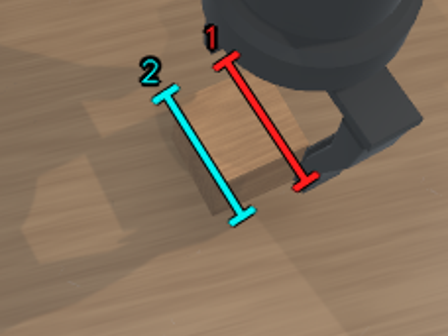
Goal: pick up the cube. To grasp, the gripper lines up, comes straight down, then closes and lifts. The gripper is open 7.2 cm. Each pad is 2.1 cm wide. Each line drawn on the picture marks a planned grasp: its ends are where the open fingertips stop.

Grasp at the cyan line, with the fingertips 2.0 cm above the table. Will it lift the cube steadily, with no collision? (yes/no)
yes
